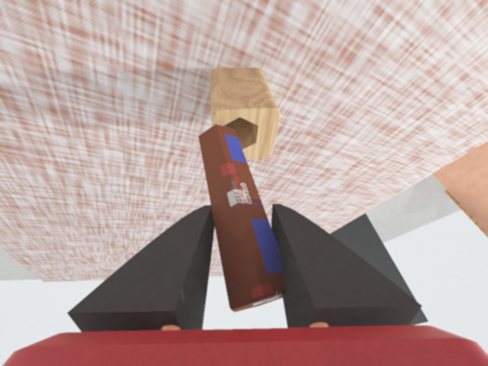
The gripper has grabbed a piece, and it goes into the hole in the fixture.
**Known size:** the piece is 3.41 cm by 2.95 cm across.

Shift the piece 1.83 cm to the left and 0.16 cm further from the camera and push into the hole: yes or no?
No. That move goes the wrong way. Tilt the piece's rear end 7° to the left, pivoting on its leading end. Twist it 3° clockwise, as seen from its rear end. Shift the piece 1.83 cm to the right and 0.16 cm further from the camera. Then push it straight in.
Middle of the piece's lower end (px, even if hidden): (217, 140)
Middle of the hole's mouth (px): (239, 135)
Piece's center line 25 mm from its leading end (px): (223, 161)
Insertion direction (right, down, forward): [-0.13, -0.79, 0.61]
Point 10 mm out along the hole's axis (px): (240, 143)
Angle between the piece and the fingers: 28°
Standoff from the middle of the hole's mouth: 0.46 cm
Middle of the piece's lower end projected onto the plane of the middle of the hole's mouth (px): (217, 136)
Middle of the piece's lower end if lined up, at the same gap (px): (239, 139)
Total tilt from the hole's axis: 7°
